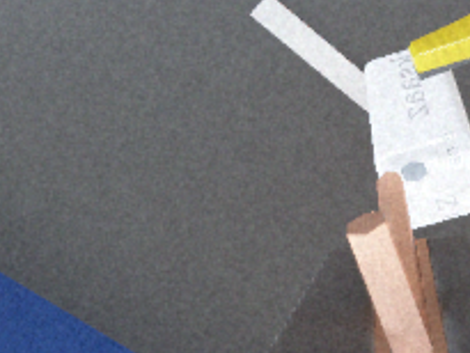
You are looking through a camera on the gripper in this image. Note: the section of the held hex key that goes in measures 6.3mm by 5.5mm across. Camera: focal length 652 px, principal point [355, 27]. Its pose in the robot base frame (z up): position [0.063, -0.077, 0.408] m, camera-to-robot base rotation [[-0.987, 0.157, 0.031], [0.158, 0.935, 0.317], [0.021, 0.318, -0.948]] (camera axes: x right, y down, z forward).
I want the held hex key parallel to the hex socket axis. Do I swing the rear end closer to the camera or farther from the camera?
Farther

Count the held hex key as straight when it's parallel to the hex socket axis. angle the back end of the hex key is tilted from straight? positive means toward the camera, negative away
+18.8°

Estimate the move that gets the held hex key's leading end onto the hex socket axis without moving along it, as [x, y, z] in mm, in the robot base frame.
[-5.7, 0.5, -0.1]

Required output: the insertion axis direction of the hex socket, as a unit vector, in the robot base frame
[0.00, -0.18, -0.98]

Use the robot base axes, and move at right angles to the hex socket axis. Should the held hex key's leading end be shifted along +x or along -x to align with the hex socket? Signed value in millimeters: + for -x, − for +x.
6

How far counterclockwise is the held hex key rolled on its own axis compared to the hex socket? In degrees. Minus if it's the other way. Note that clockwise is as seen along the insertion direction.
0.8

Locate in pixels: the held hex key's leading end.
[390, 182]

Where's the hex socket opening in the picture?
[414, 171]

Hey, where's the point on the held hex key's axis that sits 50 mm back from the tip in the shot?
[407, 320]

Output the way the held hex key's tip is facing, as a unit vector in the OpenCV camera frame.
[0.00, -0.18, 0.98]

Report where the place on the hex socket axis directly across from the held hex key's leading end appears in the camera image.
[415, 180]

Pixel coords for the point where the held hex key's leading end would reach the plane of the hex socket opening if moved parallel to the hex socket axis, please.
[389, 173]
